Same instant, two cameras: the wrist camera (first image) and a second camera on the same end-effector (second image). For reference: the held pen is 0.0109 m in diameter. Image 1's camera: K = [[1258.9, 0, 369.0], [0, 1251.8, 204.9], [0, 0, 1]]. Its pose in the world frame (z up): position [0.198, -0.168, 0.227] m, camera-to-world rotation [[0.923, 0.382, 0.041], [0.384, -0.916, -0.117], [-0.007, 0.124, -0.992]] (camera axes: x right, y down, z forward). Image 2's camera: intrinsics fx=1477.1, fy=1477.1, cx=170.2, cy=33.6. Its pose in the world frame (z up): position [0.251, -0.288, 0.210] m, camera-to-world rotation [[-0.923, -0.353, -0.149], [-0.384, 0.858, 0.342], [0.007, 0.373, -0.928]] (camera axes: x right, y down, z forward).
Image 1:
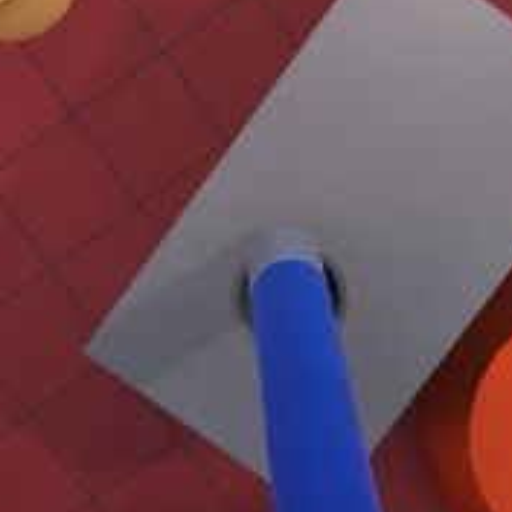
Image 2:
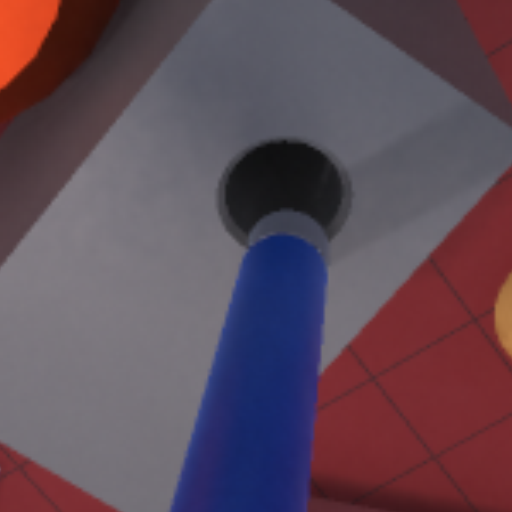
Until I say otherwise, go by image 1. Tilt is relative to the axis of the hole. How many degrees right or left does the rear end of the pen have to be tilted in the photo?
8° left.

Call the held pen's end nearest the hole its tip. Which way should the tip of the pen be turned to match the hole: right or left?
Right

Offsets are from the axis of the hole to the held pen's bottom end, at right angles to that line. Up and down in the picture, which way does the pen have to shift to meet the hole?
Down

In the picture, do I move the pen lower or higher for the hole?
Move it lower in the picture.

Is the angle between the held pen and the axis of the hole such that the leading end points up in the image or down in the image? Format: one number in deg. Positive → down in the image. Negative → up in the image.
-14

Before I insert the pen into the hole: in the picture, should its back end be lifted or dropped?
Lifted

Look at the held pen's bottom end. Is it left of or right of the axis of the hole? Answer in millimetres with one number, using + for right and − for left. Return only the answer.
-0.6

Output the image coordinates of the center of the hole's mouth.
x=288, y=300

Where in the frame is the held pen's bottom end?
x=283, y=258

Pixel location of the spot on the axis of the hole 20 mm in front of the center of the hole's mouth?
x=278, y=329

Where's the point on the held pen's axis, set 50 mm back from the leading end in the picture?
x=313, y=430

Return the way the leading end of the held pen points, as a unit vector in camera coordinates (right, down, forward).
[-0.13, -0.36, 0.92]

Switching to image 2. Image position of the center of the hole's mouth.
x=284, y=197

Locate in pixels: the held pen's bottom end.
x=288, y=248

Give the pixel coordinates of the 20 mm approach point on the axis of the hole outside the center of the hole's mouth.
x=297, y=277

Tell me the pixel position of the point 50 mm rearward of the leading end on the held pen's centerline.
x=262, y=388

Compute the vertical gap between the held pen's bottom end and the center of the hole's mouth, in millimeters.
1.4 mm

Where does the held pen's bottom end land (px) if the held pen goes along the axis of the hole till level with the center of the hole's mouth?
x=287, y=243

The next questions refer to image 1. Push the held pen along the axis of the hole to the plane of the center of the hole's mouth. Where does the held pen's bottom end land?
x=284, y=257

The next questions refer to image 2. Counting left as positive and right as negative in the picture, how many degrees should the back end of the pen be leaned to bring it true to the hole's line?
-5°

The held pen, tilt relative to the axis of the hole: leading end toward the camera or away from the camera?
Away

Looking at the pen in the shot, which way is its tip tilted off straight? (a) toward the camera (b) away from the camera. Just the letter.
b
